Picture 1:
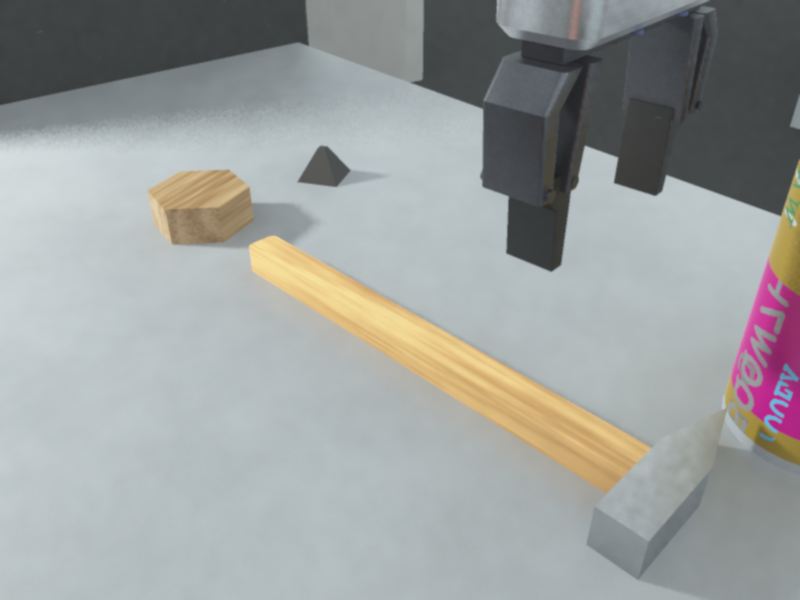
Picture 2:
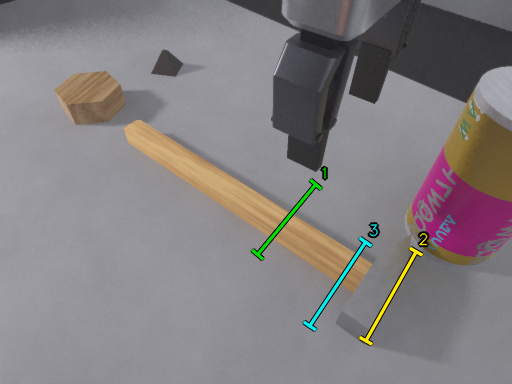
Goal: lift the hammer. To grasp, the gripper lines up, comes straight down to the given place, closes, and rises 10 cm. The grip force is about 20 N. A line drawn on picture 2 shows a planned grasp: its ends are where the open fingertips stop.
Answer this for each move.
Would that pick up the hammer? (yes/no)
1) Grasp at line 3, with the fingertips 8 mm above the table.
yes
